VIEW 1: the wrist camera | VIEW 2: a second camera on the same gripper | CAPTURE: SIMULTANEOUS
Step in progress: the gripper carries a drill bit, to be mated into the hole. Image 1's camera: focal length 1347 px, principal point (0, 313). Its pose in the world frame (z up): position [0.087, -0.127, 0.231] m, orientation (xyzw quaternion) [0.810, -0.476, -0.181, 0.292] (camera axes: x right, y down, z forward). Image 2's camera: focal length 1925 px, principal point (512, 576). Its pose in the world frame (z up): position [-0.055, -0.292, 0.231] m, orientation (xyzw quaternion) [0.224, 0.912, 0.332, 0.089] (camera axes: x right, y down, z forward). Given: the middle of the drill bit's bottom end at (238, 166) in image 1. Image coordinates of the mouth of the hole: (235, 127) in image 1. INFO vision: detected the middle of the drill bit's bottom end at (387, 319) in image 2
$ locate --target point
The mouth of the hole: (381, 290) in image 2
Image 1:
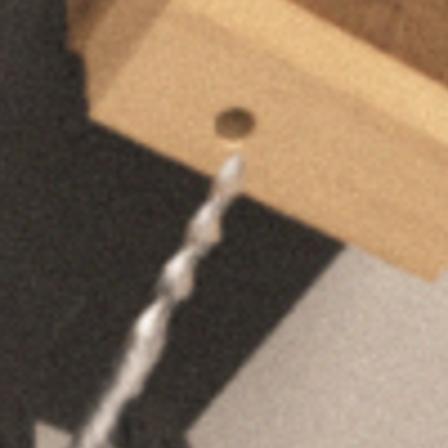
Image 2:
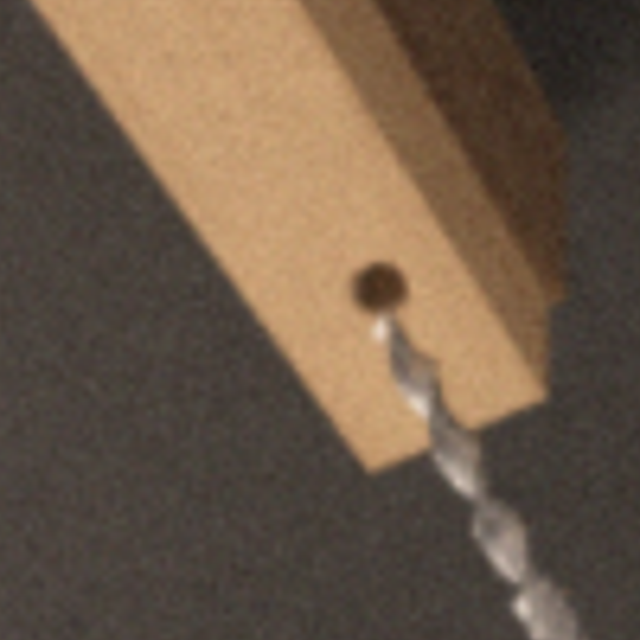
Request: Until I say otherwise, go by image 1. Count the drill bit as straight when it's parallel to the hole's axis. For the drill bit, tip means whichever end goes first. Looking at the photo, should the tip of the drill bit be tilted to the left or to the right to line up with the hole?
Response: To the left.

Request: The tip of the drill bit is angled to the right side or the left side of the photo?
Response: It is angled to the right side.

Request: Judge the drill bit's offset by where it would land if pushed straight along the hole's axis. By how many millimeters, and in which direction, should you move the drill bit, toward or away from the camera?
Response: 1.6 mm toward the camera

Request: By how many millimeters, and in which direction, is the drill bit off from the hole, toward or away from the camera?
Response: 1.6 mm away from the camera
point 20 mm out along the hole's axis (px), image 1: (252, 206)
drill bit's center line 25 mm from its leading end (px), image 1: (179, 276)
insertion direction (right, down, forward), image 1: [0.01, -0.65, 0.76]
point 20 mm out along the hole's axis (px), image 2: (367, 402)
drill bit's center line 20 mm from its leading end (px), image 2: (460, 453)
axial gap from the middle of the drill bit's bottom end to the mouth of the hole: 7.6 mm
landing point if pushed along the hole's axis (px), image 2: (392, 279)
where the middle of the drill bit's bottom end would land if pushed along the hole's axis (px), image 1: (232, 137)

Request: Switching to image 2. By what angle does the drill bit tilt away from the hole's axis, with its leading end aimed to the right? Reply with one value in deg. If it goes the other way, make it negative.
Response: -24

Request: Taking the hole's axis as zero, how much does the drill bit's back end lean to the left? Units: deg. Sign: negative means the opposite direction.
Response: -24
